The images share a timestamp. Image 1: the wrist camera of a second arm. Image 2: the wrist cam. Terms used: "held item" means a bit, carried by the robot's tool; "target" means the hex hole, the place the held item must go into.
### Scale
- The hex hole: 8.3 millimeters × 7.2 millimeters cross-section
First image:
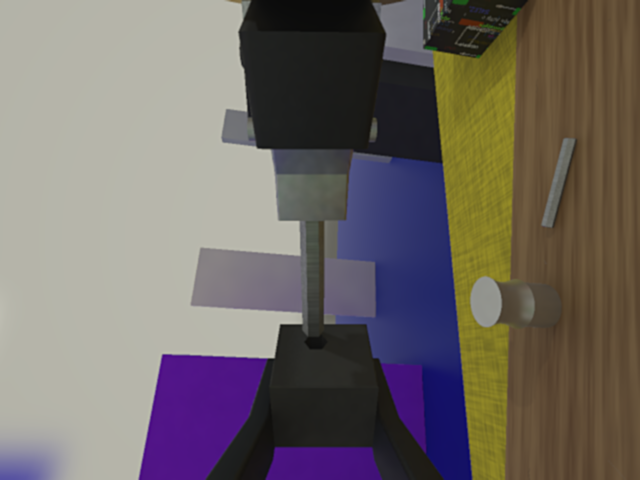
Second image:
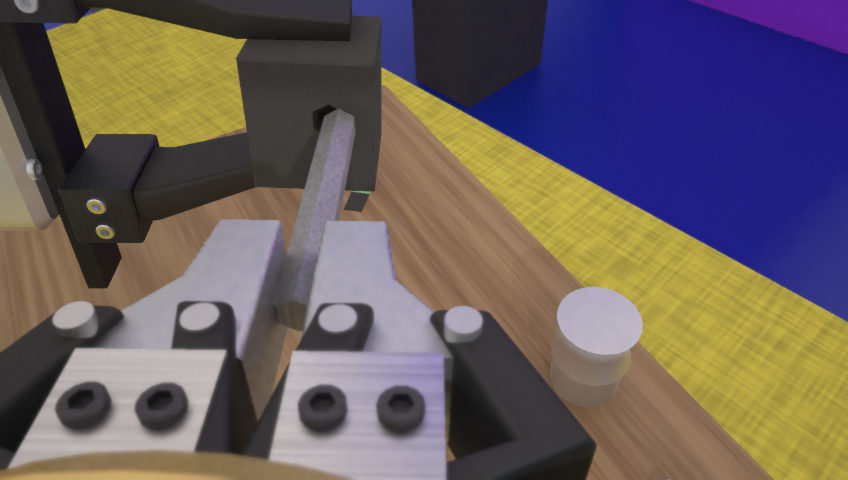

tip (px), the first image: (313, 331)
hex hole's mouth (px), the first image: (315, 341)
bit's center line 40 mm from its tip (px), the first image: (312, 225)
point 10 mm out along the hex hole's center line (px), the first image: (315, 318)
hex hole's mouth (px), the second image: (329, 121)
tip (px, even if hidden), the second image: (340, 123)
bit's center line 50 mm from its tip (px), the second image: (305, 278)
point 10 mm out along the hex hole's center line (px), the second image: (323, 144)
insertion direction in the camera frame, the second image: [0.01, -0.63, 0.78]
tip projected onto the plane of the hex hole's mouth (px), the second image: (341, 117)
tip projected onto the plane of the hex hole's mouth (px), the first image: (313, 336)
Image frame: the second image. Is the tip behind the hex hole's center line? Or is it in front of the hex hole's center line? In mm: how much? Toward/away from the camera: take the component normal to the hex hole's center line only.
in front, 2 mm
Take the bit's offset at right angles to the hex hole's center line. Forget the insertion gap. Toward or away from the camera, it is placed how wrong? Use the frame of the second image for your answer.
Too much toward the camera
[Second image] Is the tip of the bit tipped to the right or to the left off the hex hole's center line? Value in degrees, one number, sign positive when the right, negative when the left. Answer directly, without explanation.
0
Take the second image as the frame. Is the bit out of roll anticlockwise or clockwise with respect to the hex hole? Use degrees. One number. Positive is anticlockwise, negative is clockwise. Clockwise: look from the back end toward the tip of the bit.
+2
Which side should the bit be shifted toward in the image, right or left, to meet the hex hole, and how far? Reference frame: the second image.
Left, 2 mm
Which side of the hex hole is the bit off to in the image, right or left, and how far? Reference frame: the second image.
Right, 2 mm
